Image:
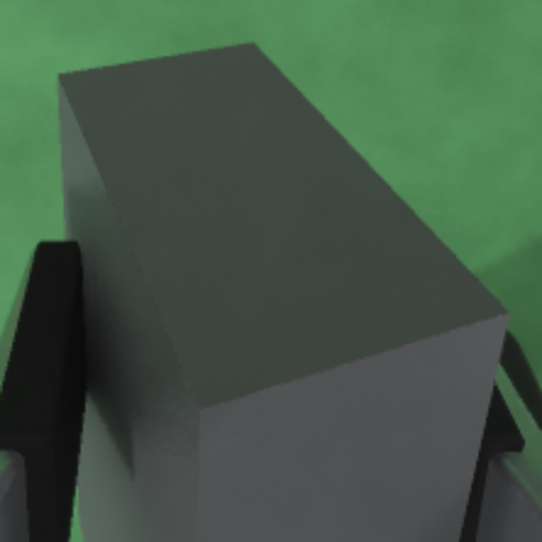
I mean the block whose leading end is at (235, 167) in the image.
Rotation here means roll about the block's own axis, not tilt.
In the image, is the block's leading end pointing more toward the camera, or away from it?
toward
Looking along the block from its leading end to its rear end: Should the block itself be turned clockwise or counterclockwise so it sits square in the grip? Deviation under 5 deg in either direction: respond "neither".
clockwise
